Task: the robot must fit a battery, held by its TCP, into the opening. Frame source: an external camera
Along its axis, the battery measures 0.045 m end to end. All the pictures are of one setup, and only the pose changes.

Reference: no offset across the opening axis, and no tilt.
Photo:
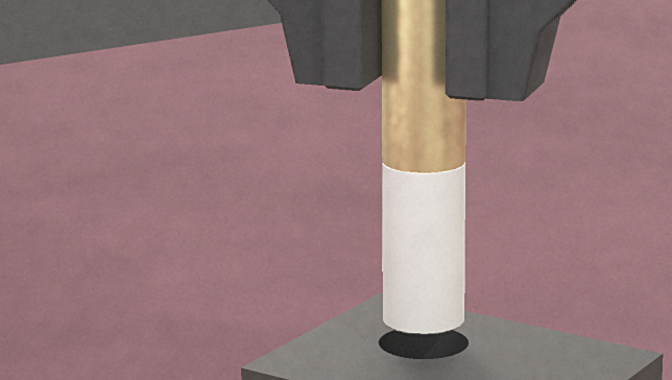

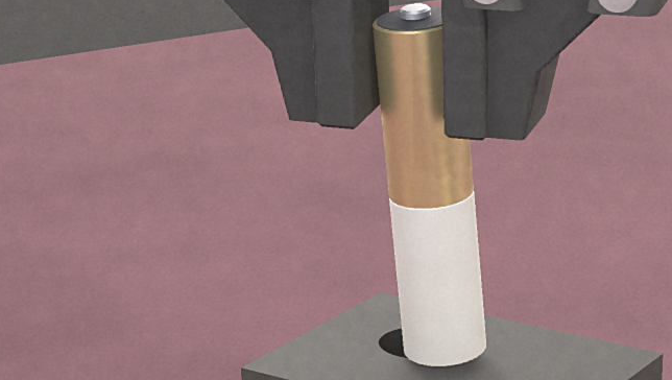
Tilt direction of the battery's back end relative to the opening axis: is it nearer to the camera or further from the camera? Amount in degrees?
4° nearer
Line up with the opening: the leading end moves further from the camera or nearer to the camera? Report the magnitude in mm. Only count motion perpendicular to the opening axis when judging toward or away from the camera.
4.4 mm further
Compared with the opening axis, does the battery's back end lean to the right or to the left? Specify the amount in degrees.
5° left

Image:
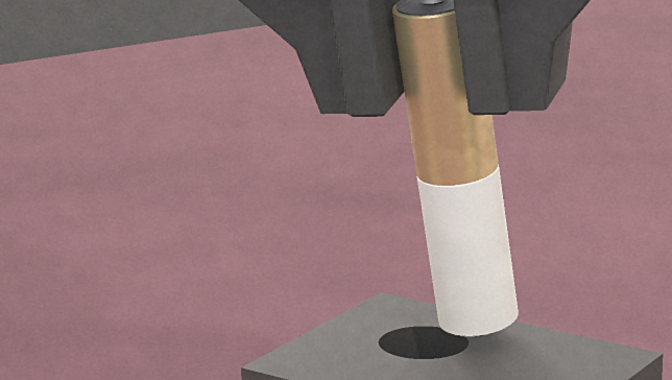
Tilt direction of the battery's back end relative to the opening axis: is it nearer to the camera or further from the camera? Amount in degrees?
6° nearer
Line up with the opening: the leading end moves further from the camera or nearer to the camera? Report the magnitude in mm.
4.1 mm nearer
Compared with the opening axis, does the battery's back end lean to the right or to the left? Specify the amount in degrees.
8° left

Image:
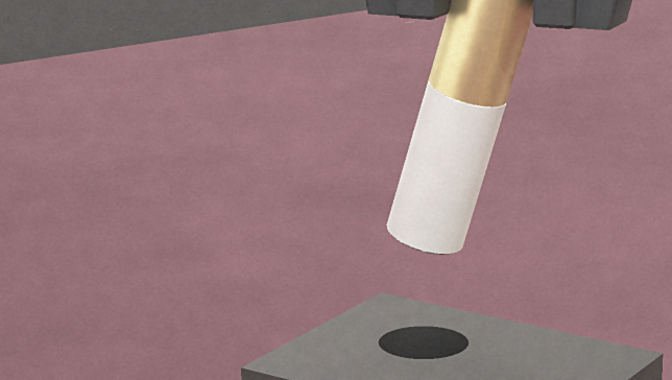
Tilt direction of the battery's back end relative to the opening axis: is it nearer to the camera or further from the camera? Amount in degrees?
5° nearer
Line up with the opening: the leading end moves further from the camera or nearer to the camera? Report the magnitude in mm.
10.2 mm nearer
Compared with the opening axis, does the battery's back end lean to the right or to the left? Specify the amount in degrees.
15° right
